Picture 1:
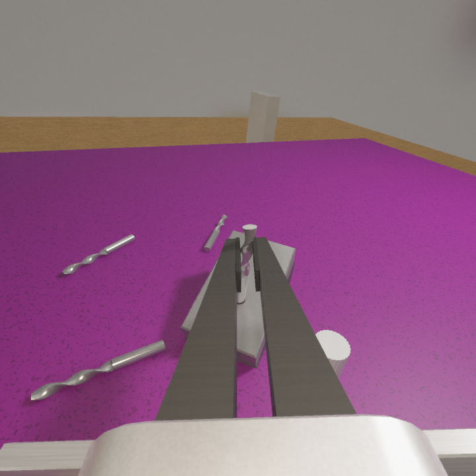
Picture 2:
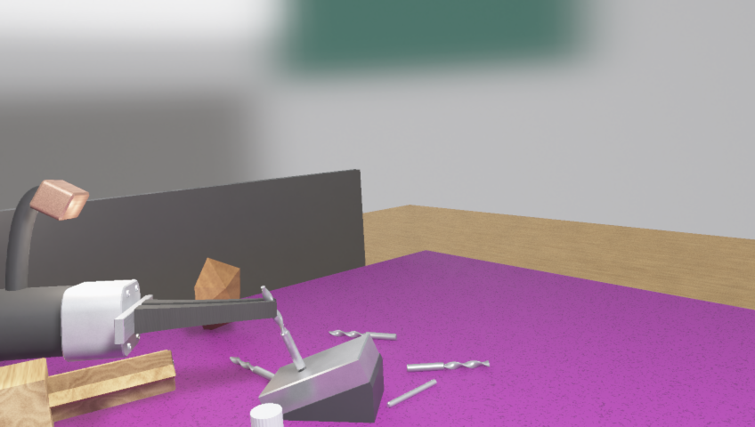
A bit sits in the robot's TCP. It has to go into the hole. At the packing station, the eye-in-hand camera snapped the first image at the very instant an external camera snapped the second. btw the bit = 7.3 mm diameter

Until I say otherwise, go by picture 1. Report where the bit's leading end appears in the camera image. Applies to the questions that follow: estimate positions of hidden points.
(239, 298)

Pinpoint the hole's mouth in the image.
(239, 299)

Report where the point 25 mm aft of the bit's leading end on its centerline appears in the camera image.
(242, 279)

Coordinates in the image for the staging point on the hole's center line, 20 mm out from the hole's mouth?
(238, 285)

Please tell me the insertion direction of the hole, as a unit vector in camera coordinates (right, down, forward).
[0.05, 0.61, 0.79]

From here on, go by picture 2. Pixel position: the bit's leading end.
(301, 367)

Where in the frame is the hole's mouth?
(302, 369)

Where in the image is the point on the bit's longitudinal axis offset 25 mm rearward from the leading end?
(289, 341)

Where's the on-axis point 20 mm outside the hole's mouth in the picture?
(291, 348)

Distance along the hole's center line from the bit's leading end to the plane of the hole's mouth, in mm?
1.6 mm

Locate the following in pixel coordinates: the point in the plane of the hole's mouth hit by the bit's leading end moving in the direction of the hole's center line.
(302, 369)

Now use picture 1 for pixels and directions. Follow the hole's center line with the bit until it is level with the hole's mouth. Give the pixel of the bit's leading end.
(239, 299)
